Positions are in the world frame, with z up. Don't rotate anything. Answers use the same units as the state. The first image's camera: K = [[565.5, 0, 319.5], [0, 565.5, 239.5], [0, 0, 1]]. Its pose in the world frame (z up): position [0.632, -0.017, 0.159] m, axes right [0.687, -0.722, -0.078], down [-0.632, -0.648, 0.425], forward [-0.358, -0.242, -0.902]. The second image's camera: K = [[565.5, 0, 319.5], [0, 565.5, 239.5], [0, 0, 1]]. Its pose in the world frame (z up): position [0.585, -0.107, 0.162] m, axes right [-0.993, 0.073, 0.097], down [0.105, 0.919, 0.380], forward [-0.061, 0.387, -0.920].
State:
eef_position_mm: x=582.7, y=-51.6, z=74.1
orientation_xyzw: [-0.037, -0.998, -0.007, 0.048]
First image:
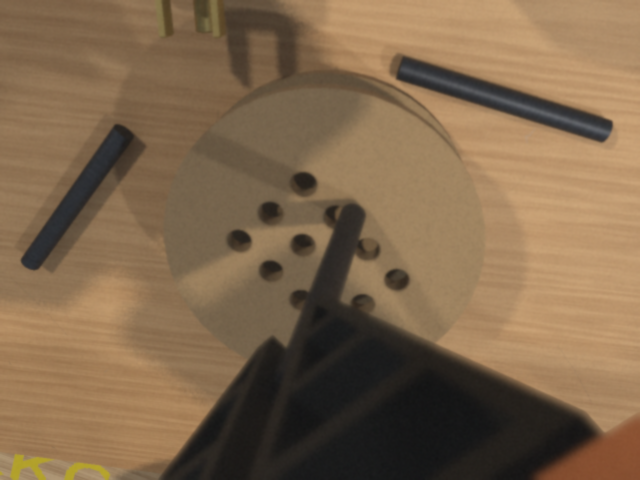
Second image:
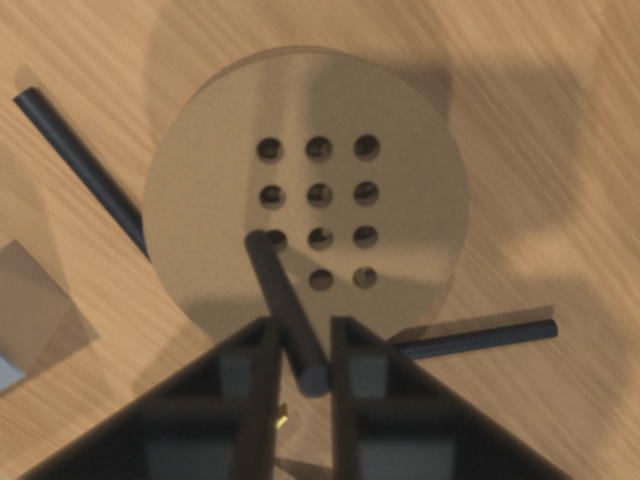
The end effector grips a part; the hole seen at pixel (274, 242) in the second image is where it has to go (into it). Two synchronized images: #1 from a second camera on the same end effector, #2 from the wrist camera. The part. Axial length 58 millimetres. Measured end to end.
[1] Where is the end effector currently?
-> x=582.7, y=-51.6, z=74.1

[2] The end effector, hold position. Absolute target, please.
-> x=582.7, y=-51.6, z=74.1
